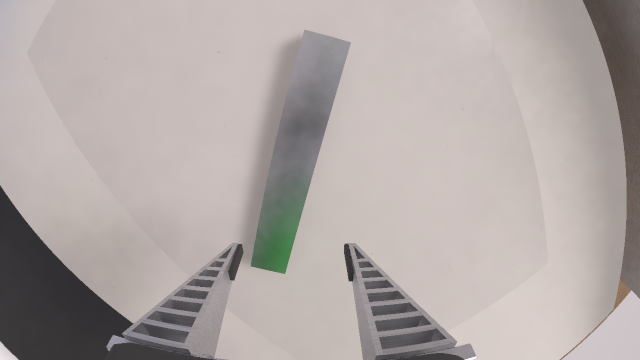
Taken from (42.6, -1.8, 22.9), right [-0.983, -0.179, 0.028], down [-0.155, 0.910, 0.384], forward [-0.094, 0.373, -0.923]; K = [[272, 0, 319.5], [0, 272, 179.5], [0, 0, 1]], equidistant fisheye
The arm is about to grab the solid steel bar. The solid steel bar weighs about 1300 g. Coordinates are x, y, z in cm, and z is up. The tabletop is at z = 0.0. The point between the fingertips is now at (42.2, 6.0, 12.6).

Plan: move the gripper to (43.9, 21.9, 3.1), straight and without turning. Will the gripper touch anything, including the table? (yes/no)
no

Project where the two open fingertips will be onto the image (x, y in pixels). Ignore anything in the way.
(243, 305) and (286, 307)

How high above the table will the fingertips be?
3.1 cm

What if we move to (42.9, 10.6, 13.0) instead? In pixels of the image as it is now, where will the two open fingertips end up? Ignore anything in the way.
(228, 311) and (312, 314)

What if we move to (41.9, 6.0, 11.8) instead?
(252, 239) and (348, 238)

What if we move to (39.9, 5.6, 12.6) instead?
(290, 249) and (391, 246)

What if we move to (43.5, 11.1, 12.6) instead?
(220, 310) and (300, 313)
